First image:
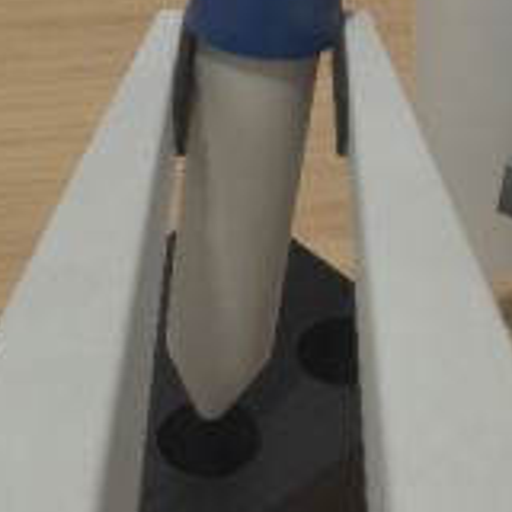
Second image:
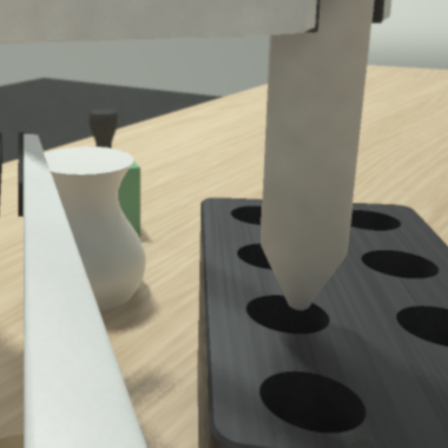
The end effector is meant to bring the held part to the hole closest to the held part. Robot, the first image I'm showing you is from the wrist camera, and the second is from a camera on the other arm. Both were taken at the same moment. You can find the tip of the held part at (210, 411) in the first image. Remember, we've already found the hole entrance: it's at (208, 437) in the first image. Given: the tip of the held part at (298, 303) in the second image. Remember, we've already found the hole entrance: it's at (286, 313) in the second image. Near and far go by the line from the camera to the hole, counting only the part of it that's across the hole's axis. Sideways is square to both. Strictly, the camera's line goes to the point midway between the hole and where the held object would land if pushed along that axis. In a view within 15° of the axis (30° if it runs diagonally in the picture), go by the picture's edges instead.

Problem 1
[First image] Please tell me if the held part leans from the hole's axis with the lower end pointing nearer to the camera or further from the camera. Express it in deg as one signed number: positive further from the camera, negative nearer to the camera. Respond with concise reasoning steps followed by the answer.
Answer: If it were straight, the held part would be seen about 41° from end-on
It's seen about 46° from end-on
Its rear end leans 46 - 41 = 5° further from the camera, so its lower end points nearer to the camera
=> -5
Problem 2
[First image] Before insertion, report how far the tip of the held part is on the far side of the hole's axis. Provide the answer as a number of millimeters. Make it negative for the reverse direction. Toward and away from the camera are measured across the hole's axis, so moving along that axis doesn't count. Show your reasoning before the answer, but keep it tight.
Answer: The first image: lower end at (210, 411), hole at (208, 437)
The second image: lower end at (298, 303), hole at (286, 313)
Let g be the gap along the axis, d the offset away from the first image's camera, and s the offset to the right in the first image
s ≈ 0.5 mm
In the first image it looks 4.3 mm out along the axis: 0.64 g + 0.77 d = 4.3
In the second image it looks 2.3 mm out along the axis: 0.88 g - 0.21 d - 0.42 s = 2.3
Solving: g = 3.5 mm, d = 2.7 mm
=> 2.7
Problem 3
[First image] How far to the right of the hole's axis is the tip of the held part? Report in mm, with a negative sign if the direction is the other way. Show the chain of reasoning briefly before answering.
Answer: Lower end at (210, 411), hole at (208, 437)
Gap along the axis ≈ 3.5 mm
Pushed straight in, it lands at (211, 424)
Its miss has a component of 3.1 px to the right
Scale that way ≈ 6.21 px/mm
Offset = 3.1 / 6.21 = 0.5 mm
=> 0.5
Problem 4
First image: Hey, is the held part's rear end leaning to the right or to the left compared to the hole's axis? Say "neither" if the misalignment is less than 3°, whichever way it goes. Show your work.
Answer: Lower end at (210, 411)
50 mm back along its center line: (245, 147)
If it were straight, that would be at (194, 164)
The difference has a component of 52.0 px to the right
At about 7.42 px/mm, that's 52.0 / 7.42 = 7.0 mm
Its rear end leans asin(7.0 / 50) = 8° that way, so its lower end points to the left
=> right
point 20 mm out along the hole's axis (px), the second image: (291, 226)
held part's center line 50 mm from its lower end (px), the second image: (315, 77)
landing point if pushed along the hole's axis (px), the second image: (297, 318)
